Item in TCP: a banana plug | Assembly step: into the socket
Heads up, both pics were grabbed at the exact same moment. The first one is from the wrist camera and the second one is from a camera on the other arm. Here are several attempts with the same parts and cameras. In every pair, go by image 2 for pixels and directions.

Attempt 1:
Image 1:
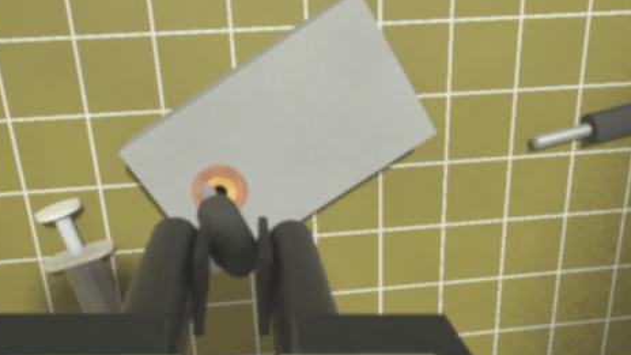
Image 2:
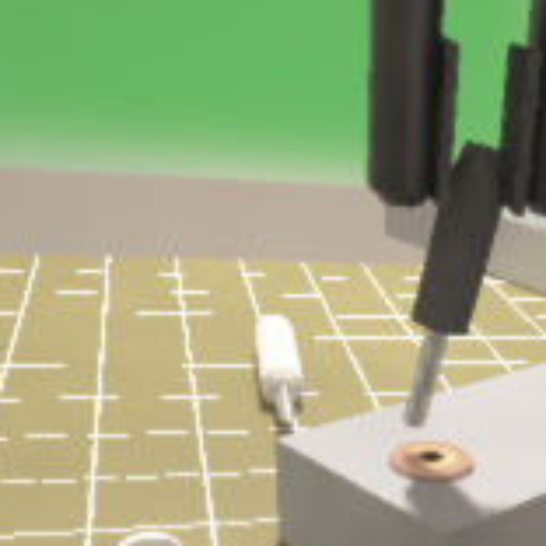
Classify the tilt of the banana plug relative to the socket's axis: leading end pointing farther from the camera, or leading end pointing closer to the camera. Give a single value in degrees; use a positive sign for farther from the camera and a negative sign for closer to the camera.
-1

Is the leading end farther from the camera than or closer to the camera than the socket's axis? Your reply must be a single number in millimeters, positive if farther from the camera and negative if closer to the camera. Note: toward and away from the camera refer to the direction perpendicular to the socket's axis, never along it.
+1.5

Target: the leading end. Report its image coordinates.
(412, 424)

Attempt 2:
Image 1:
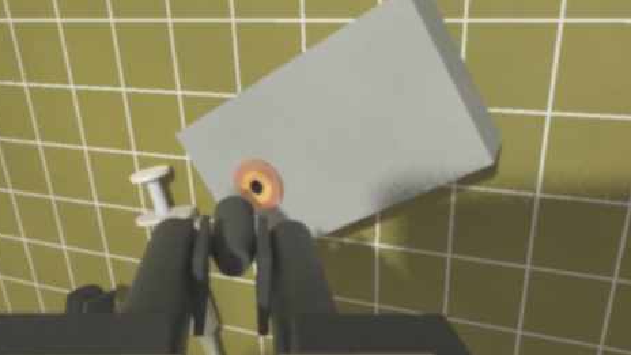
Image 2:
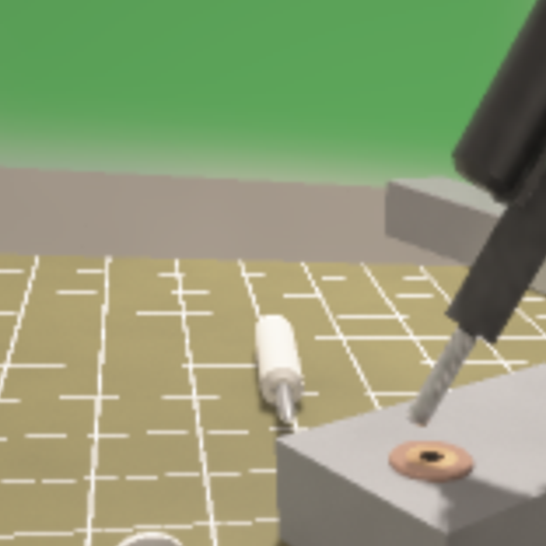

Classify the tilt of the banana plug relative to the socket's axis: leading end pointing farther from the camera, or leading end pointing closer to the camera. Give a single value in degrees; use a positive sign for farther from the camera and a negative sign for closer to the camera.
-13

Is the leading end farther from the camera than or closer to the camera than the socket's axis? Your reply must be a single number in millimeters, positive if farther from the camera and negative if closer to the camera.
-0.3

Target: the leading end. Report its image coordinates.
(414, 422)

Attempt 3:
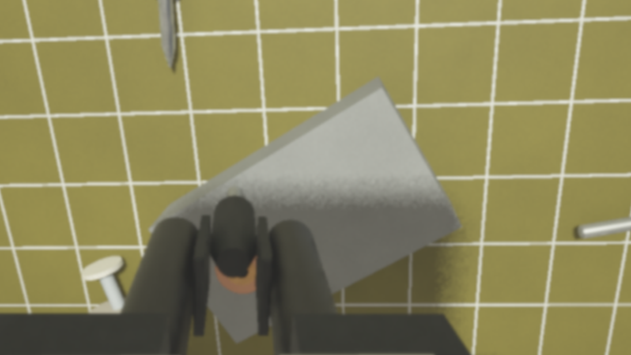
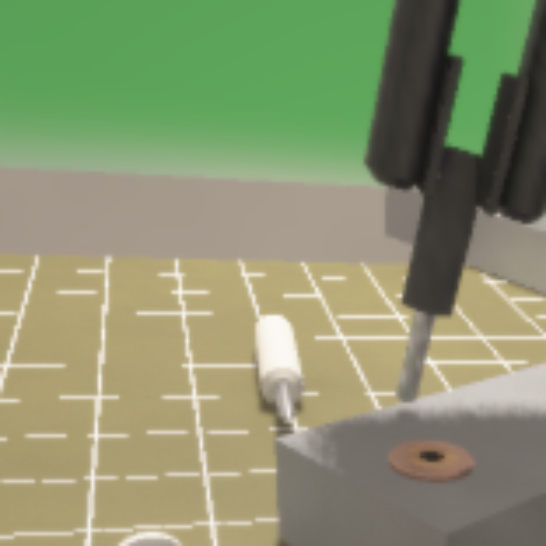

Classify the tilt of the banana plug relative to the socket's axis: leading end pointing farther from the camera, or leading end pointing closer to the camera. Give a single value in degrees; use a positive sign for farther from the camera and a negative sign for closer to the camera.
-4

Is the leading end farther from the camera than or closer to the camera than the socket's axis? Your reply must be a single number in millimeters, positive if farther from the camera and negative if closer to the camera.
+23.2

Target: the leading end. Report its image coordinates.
(405, 400)
